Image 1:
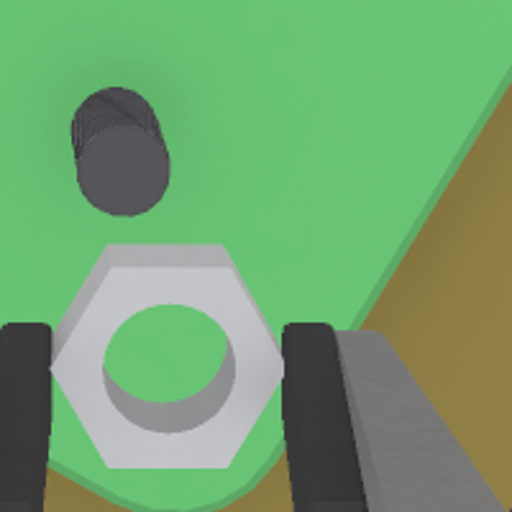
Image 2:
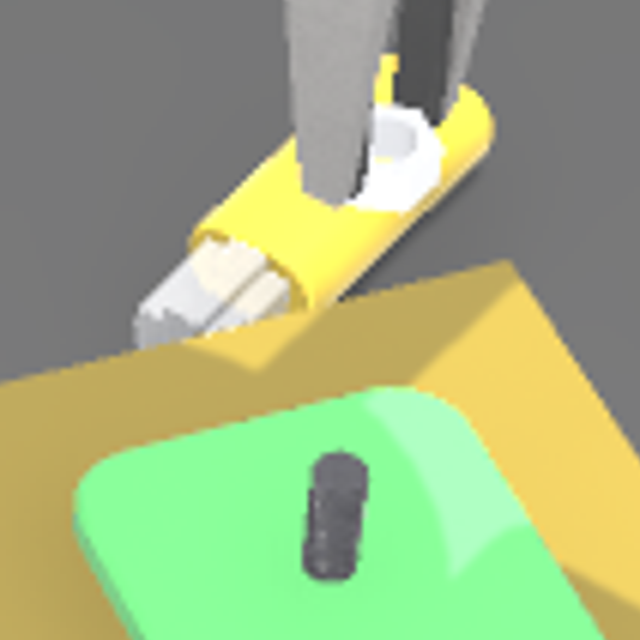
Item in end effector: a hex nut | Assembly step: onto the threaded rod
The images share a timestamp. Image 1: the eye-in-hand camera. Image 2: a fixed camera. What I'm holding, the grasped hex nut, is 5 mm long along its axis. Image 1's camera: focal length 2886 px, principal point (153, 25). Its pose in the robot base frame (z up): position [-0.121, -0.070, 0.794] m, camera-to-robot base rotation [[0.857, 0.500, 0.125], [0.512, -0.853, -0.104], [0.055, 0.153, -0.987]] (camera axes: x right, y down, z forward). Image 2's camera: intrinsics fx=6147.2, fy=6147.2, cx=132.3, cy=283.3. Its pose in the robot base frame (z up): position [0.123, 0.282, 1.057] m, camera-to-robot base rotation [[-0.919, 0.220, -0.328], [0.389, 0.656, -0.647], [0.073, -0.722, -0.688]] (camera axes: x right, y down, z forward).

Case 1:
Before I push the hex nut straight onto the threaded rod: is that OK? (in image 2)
Yes. It's lined up and straight, so guide it straight on.
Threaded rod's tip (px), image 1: (124, 171)
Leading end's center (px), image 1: (162, 340)
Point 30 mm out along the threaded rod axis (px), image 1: (150, 289)
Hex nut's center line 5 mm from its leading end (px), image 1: (169, 368)
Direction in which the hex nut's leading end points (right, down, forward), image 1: [-0.05, -0.15, 0.99]
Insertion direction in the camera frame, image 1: [-0.05, -0.15, 0.99]
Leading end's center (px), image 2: (380, 178)
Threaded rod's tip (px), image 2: (341, 470)
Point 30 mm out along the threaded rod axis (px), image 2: (371, 253)
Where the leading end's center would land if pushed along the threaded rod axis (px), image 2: (340, 470)
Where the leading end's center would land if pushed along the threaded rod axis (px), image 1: (125, 171)
